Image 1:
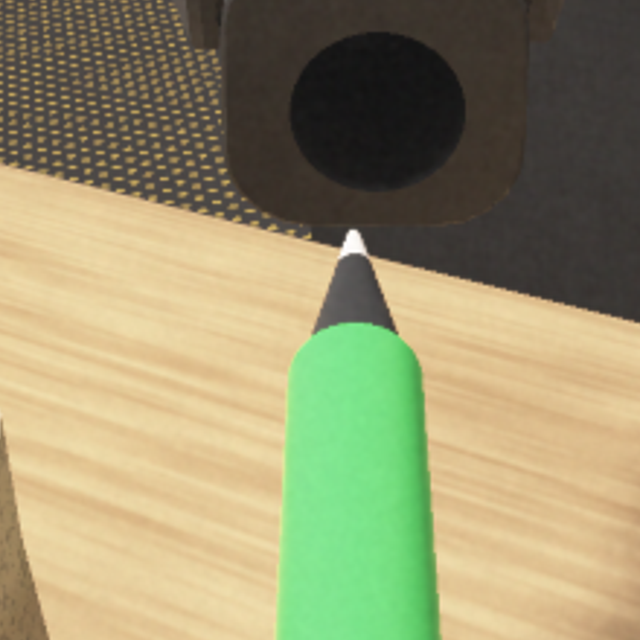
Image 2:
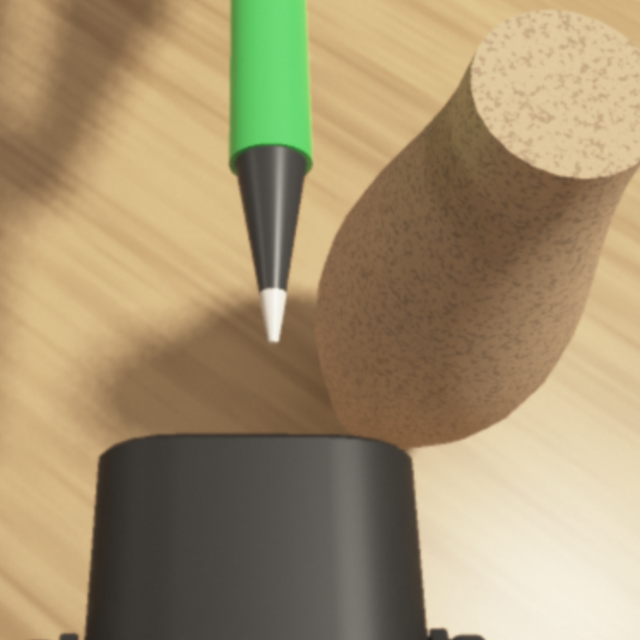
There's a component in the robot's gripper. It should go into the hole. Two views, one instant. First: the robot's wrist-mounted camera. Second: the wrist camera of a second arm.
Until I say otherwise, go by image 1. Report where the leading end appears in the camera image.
(353, 235)
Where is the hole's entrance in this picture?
(377, 113)
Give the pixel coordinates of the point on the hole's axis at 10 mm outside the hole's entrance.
(379, 161)
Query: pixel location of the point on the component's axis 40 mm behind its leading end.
(357, 527)
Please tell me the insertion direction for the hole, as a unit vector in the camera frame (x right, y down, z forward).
[0.00, -0.33, 0.94]
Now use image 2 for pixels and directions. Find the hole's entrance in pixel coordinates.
(252, 483)
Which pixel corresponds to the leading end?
(273, 342)
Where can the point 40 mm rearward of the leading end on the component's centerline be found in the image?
(269, 51)
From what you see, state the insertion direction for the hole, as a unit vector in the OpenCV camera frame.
[-0.01, 0.81, -0.59]
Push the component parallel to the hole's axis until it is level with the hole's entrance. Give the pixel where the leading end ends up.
(275, 494)
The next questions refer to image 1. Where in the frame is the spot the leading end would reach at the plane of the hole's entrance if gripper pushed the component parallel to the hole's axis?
(352, 152)
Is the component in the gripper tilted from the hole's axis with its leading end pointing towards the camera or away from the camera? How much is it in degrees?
0 deg
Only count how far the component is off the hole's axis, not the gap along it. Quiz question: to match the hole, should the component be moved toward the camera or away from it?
Toward it
